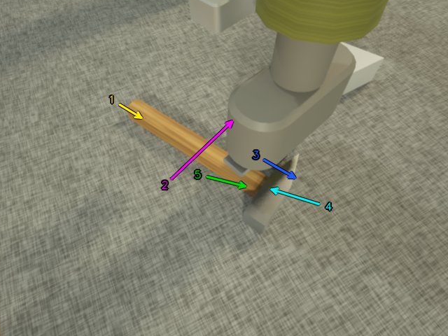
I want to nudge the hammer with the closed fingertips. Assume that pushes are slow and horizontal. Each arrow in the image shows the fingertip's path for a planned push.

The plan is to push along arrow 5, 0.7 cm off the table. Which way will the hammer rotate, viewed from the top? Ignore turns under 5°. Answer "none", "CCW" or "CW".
CW
